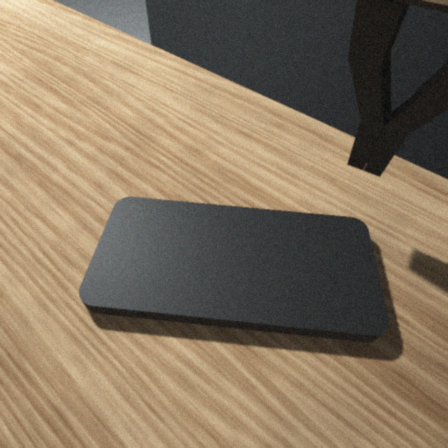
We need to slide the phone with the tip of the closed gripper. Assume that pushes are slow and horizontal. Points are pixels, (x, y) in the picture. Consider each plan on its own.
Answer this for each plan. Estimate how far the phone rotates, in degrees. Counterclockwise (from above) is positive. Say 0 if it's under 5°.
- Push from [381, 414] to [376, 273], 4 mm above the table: 25
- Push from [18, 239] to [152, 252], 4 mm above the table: 0
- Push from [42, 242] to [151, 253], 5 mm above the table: 0
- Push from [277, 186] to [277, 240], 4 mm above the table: -17
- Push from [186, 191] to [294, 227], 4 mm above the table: -9
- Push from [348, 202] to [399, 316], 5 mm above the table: -33
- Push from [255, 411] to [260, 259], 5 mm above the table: 20
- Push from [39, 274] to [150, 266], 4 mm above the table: 0
